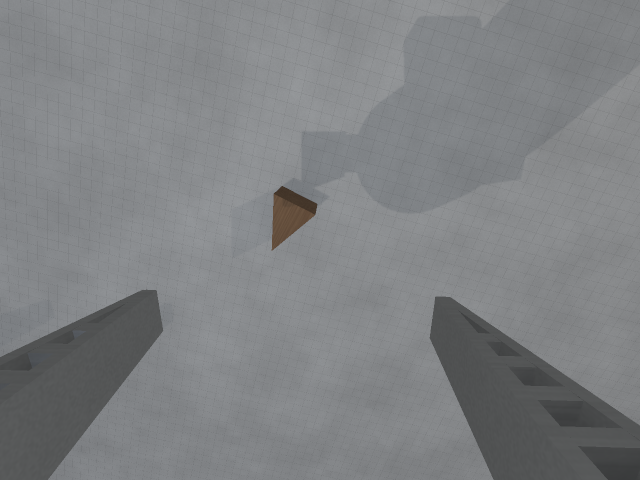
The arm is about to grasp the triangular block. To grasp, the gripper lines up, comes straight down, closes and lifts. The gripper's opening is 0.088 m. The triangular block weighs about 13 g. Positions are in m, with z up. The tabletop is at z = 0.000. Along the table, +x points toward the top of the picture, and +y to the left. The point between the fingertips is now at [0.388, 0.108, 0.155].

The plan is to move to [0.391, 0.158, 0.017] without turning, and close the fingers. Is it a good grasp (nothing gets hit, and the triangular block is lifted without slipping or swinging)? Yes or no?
No

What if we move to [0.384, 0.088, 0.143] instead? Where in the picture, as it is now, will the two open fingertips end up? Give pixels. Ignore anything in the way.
[230, 302] and [475, 308]

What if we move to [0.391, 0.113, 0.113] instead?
[193, 257] and [390, 261]

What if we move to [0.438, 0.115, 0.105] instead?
[183, 147] and [389, 150]

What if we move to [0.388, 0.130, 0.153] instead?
[95, 307] and [360, 313]
